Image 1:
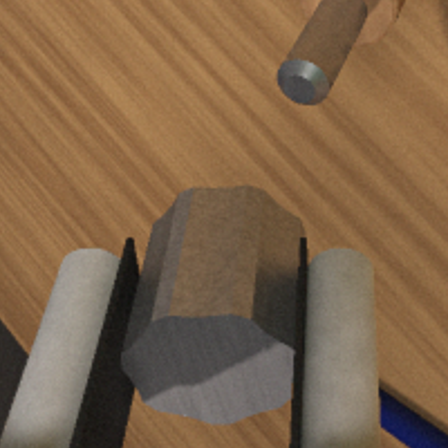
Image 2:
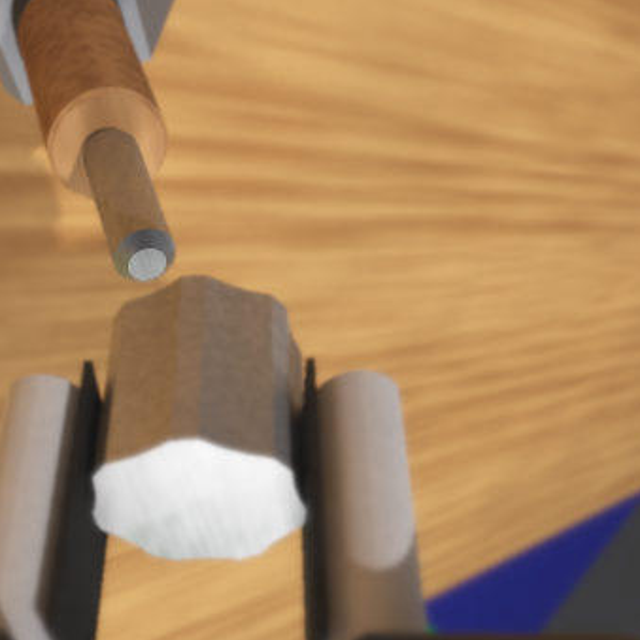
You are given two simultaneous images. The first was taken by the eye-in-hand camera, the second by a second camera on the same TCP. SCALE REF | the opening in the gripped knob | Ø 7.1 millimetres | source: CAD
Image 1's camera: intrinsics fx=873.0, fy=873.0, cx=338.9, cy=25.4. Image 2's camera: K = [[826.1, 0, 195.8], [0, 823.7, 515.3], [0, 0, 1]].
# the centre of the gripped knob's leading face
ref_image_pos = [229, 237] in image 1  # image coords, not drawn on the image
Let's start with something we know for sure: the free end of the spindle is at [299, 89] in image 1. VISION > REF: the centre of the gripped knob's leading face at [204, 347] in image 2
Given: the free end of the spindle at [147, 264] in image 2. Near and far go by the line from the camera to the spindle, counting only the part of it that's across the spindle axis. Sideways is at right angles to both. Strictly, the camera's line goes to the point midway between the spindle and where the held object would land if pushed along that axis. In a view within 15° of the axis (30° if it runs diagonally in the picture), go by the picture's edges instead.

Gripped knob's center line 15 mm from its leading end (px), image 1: [212, 357]
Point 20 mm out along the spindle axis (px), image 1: [236, 200]
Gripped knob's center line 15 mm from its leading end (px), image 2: [198, 492]
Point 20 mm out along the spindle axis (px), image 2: [194, 406]
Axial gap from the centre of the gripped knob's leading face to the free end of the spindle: 19.3 mm
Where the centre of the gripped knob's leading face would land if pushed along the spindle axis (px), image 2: [155, 209]
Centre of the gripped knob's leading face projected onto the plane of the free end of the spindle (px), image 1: [289, 128]
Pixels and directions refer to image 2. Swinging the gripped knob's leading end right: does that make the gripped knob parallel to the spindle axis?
No
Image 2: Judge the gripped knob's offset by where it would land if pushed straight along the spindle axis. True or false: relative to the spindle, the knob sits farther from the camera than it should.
False
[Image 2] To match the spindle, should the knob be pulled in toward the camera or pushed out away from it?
Pushed out
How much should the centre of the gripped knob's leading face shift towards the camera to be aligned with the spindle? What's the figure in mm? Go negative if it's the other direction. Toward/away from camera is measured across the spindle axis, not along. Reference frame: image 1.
6.6
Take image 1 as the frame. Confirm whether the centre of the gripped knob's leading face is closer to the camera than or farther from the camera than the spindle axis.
Farther
